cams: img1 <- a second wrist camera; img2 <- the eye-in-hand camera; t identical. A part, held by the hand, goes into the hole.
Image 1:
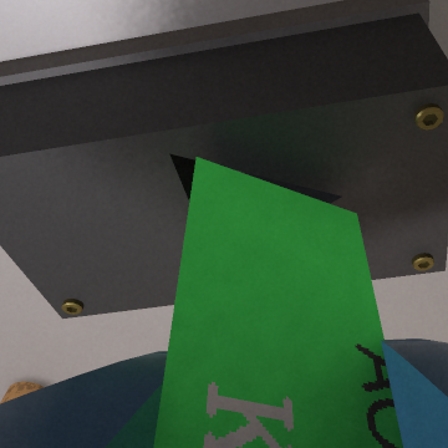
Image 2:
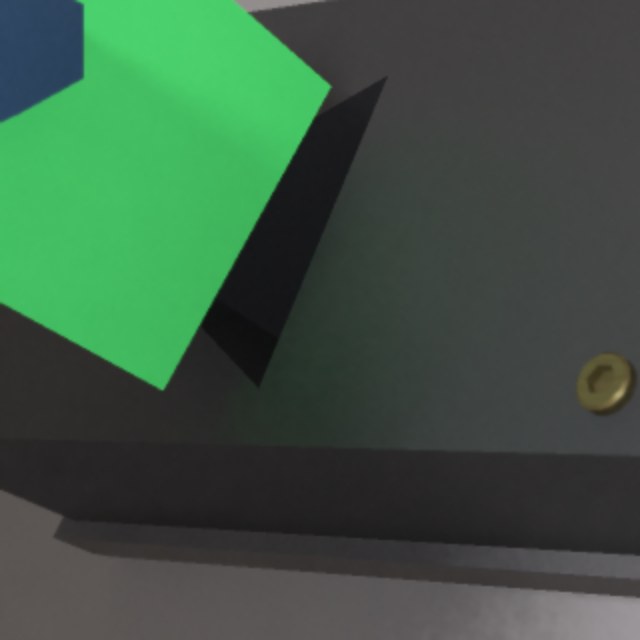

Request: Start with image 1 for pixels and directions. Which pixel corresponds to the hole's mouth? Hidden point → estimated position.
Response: [243, 210]

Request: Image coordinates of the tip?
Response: [258, 218]

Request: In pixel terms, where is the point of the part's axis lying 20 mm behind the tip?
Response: [258, 312]

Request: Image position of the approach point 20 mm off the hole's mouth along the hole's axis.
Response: [241, 296]

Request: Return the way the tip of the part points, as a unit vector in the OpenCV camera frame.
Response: [-0.03, -0.64, 0.77]

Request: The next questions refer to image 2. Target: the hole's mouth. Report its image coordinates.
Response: [252, 224]

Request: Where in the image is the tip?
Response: [187, 221]

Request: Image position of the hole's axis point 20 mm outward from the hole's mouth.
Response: [103, 117]

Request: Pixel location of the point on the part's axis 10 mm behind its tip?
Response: [111, 170]

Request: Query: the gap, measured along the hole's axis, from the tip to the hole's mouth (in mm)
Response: 5

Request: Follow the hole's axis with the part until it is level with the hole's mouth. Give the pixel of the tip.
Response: [219, 244]

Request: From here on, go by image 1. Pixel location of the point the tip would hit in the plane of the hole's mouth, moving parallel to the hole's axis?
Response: [258, 201]

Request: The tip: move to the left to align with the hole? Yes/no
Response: yes

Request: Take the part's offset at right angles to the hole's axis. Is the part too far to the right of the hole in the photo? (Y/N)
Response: Y

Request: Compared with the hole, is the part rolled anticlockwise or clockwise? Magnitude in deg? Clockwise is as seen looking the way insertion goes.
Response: 7 degrees clockwise

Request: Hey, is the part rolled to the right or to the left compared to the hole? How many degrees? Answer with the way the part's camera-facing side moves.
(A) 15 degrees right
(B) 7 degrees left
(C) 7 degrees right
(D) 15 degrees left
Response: C

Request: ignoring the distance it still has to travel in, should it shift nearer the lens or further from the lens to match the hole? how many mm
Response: further from the lens, 3 mm

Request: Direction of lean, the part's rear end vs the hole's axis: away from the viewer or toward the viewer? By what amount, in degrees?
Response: 0 degrees
